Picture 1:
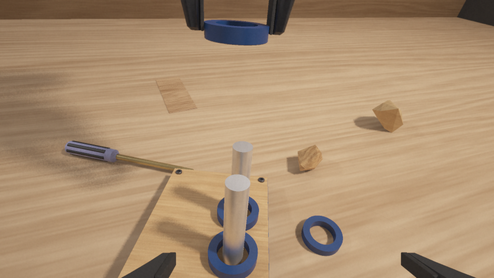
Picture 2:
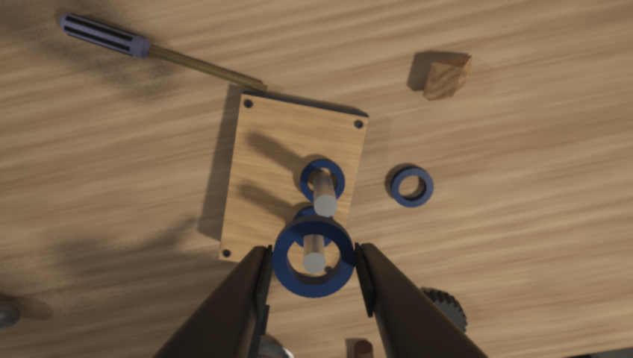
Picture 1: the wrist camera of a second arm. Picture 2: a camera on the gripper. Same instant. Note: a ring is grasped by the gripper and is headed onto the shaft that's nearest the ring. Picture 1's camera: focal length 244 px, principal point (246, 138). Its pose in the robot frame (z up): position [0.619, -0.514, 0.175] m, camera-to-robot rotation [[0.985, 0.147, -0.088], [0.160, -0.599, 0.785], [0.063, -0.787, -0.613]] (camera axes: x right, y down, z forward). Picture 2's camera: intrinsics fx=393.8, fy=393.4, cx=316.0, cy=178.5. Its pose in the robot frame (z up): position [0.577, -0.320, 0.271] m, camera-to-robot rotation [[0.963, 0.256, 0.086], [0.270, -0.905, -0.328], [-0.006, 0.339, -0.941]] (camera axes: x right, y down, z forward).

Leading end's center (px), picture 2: (313, 252)
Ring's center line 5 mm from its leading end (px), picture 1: (236, 28)
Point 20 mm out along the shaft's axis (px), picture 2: (327, 217)
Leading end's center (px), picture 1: (236, 39)
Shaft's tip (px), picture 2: (325, 205)
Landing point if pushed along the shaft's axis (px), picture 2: (312, 206)
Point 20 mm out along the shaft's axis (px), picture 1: (245, 116)
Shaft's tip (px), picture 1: (242, 146)

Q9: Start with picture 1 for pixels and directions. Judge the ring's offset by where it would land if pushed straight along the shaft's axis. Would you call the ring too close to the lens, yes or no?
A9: Yes
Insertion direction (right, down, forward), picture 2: [-0.02, -0.22, 0.98]
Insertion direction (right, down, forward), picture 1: [-0.07, 0.86, 0.51]

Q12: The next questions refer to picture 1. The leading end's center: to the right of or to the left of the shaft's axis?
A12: Left
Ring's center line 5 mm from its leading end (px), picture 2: (313, 258)
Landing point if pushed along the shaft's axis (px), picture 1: (231, 146)
